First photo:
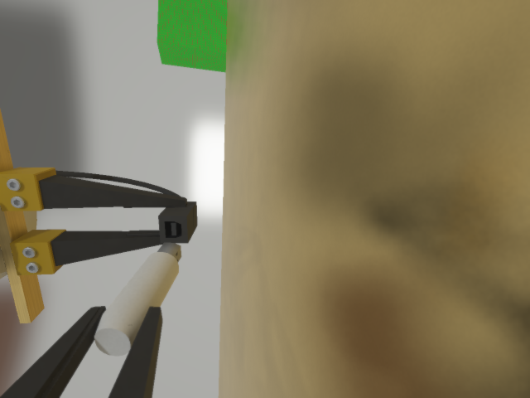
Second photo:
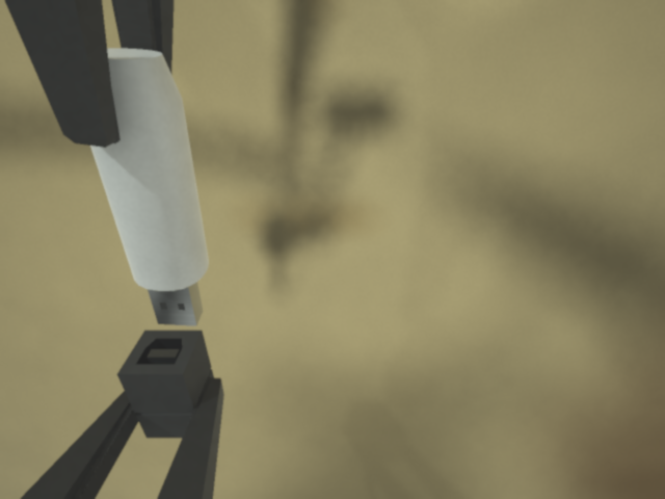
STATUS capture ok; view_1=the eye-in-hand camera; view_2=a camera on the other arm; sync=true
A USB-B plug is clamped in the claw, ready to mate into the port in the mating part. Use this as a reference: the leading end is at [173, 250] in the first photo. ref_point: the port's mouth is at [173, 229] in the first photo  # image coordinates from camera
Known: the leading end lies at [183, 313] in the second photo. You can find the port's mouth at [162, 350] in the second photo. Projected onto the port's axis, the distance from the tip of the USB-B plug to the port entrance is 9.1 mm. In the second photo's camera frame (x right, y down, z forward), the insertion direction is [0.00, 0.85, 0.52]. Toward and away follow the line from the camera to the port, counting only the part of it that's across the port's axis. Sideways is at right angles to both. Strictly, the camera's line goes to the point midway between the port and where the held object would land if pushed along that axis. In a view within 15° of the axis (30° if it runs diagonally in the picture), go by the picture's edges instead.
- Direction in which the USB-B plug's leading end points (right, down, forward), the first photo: [0.04, -0.35, 0.94]

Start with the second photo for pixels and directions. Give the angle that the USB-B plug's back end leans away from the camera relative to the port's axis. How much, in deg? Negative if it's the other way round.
-5

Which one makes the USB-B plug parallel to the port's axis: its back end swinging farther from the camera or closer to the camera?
Farther
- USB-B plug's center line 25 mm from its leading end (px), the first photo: [149, 285]
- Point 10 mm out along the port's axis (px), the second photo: [150, 317]

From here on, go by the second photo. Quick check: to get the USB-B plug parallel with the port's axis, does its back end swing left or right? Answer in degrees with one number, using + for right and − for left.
-1
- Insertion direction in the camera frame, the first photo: [-0.03, -0.29, 0.96]
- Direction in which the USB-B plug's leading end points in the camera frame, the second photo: [-0.07, 0.82, 0.57]
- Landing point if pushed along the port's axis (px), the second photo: [192, 343]
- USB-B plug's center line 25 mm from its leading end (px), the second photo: [159, 213]
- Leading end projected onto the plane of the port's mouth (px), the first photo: [178, 241]

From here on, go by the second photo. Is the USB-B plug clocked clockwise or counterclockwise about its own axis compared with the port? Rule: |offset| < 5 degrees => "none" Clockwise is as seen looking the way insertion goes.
none
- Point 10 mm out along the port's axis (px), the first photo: [166, 238]
